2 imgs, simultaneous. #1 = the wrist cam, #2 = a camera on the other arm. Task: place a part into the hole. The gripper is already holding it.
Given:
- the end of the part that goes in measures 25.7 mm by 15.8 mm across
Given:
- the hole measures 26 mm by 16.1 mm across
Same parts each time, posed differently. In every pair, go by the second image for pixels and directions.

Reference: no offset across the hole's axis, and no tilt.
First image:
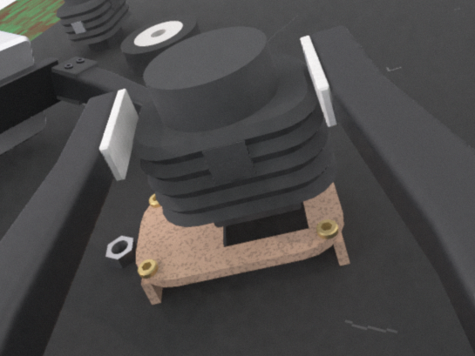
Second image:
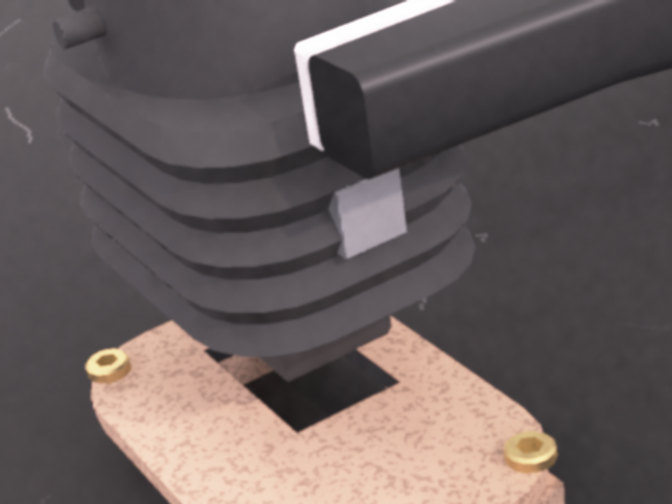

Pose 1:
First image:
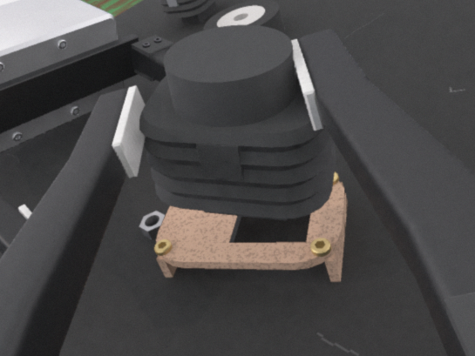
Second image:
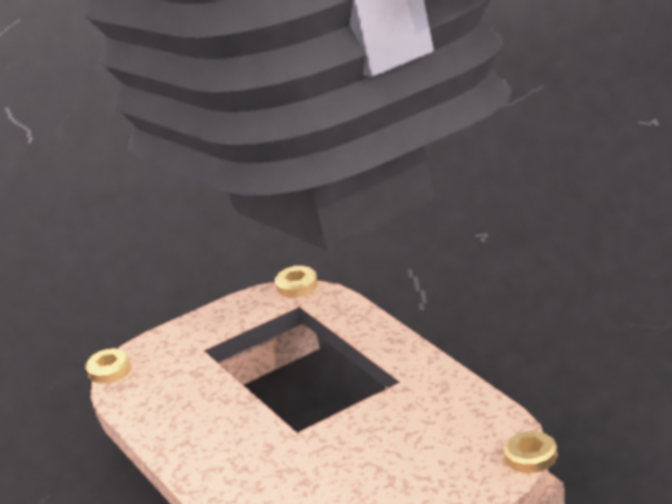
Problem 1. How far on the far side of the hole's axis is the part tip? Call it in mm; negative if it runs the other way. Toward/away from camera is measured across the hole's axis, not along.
4

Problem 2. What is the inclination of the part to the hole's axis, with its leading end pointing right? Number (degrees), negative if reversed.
5

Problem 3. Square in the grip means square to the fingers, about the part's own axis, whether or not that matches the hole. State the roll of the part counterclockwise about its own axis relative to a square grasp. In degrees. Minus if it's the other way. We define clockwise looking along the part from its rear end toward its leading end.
-16

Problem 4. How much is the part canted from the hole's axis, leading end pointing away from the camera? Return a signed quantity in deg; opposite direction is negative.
-8

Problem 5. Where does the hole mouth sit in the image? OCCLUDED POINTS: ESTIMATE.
x=298, y=365

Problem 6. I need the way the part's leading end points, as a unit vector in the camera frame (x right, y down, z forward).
[0.24, 0.83, 0.51]

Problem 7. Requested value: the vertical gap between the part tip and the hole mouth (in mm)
20 mm

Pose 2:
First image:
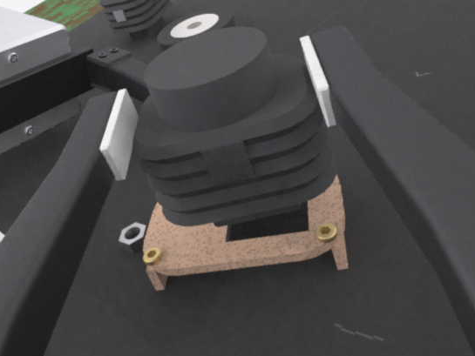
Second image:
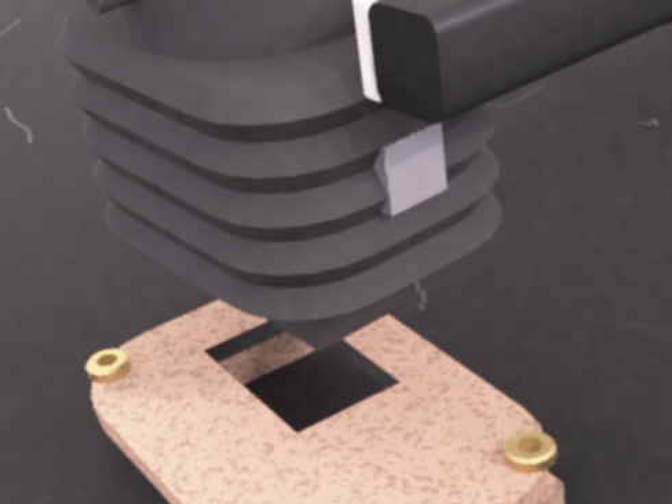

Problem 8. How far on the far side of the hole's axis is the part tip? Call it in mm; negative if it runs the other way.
1

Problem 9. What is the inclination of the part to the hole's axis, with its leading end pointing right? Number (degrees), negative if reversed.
0

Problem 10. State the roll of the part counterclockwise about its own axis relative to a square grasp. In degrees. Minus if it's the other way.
-1

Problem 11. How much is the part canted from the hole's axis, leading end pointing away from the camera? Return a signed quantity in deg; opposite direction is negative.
-1

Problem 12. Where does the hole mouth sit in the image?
x=298, y=365

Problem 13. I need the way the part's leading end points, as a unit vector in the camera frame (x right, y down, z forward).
[0.14, 0.77, 0.62]

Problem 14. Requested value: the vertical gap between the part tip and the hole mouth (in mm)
10 mm

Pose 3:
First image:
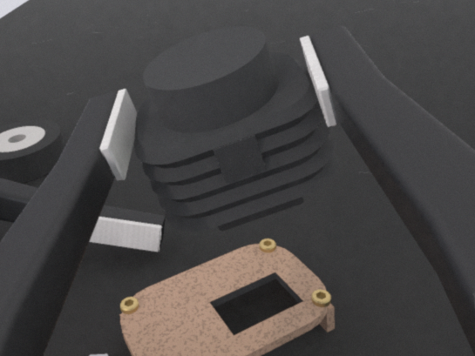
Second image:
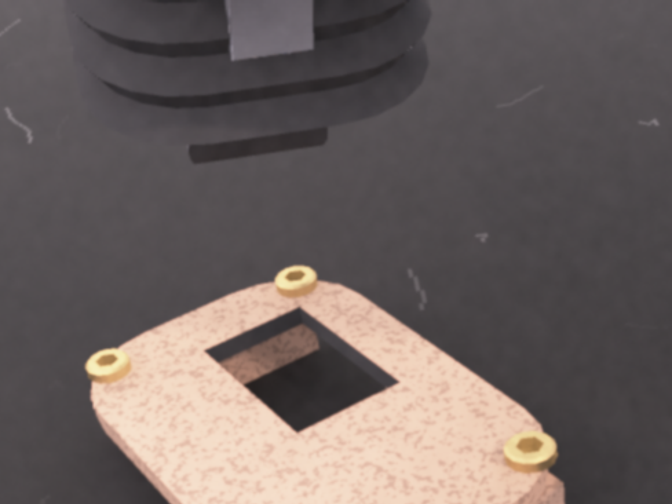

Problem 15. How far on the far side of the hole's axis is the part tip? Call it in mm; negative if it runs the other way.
3

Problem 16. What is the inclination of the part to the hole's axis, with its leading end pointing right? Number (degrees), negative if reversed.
-6

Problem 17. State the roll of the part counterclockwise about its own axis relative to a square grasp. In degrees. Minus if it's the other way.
9

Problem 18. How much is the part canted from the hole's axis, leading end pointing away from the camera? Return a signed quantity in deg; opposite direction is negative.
13

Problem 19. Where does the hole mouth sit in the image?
x=298, y=365

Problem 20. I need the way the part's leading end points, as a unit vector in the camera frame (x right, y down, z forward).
[0.01, 0.62, 0.78]

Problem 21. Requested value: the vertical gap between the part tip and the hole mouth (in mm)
38 mm

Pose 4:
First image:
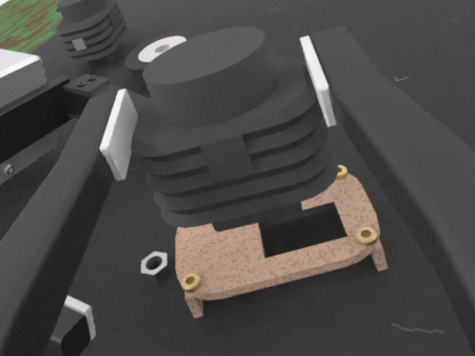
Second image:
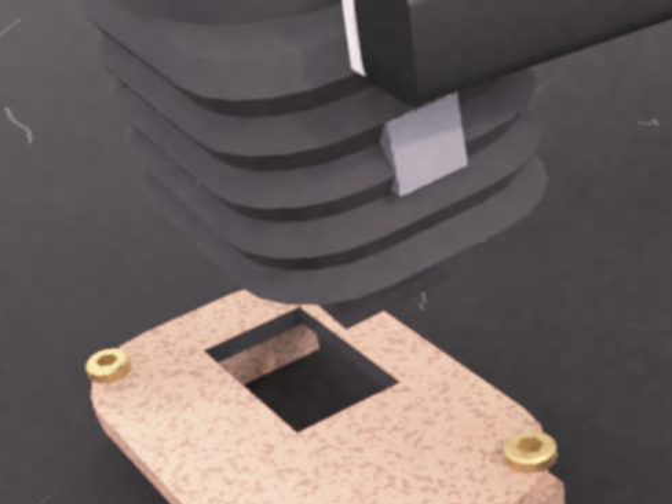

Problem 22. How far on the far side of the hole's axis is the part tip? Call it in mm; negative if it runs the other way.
-6

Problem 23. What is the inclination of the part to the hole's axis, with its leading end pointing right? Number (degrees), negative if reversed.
4

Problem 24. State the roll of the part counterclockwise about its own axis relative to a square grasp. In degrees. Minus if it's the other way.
0

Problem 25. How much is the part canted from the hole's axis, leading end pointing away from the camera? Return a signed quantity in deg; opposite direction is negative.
2

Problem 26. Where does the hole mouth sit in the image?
x=298, y=365

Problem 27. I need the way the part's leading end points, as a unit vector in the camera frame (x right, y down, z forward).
[0.20, 0.73, 0.65]

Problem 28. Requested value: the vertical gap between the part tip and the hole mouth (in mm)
18 mm

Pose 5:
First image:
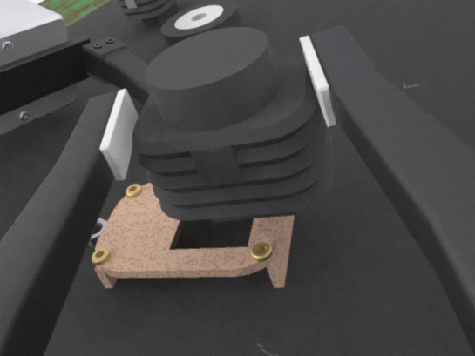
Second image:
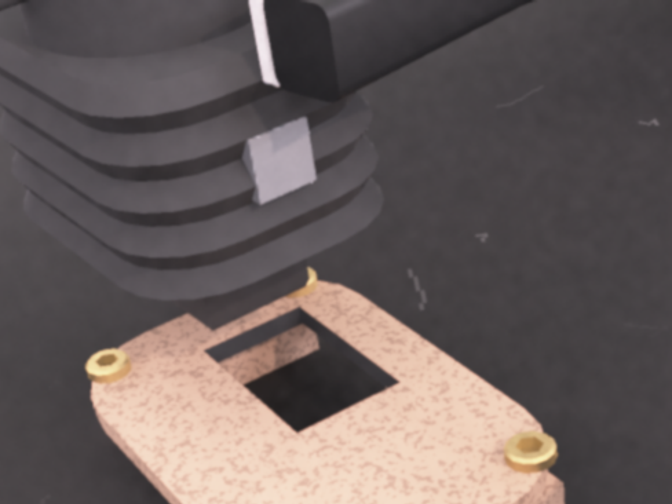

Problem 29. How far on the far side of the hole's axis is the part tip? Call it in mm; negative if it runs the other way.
14

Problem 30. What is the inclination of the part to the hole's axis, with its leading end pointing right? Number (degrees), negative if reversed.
0

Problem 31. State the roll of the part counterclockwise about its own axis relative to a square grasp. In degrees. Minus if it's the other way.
-11

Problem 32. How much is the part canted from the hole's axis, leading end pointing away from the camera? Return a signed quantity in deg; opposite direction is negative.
-1

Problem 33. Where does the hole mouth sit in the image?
x=298, y=365

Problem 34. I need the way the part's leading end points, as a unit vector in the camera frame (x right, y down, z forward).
[0.14, 0.77, 0.62]

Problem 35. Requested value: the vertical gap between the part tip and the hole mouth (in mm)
8 mm
